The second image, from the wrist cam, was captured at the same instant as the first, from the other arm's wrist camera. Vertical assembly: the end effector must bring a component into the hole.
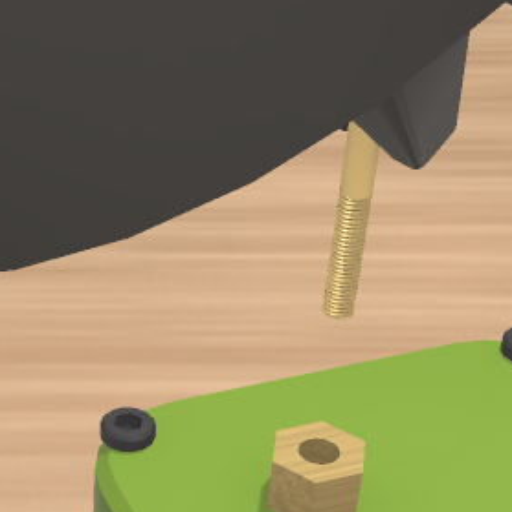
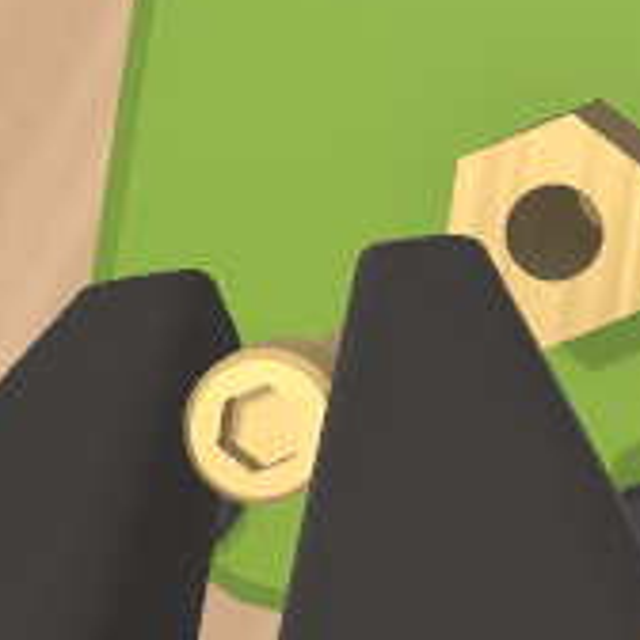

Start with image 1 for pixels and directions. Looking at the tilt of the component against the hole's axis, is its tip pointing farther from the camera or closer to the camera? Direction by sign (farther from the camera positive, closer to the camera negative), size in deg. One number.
0.0
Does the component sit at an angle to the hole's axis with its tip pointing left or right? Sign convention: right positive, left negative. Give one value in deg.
0.0
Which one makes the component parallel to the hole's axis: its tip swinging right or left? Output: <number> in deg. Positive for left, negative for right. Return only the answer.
0.0
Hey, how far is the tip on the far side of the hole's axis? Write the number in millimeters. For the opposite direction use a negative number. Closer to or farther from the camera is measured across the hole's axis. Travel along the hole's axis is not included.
0
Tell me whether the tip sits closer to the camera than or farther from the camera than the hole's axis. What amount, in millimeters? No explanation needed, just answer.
0 mm
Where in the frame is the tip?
(338, 311)
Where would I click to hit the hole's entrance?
(319, 451)
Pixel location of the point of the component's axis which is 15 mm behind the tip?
(359, 171)
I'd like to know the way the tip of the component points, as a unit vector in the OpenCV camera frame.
[0.03, 0.78, 0.63]
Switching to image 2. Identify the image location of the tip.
(458, 302)
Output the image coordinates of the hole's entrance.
(554, 232)
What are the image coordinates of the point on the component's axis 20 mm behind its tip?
(301, 402)
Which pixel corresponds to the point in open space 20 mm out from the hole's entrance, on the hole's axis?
(438, 305)
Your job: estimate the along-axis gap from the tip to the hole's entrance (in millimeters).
17 mm
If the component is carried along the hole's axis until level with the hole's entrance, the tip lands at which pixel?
(555, 239)
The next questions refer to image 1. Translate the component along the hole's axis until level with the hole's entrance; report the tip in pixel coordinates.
(316, 452)
